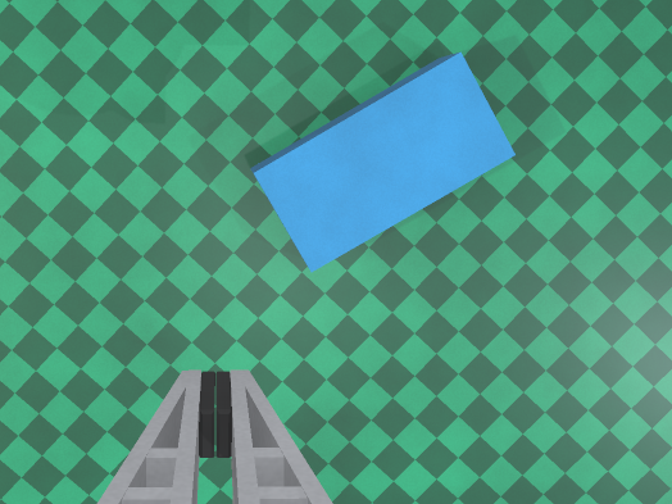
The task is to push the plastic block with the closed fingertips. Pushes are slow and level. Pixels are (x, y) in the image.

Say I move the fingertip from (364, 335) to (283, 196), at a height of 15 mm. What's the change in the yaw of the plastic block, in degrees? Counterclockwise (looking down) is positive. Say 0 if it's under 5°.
-30
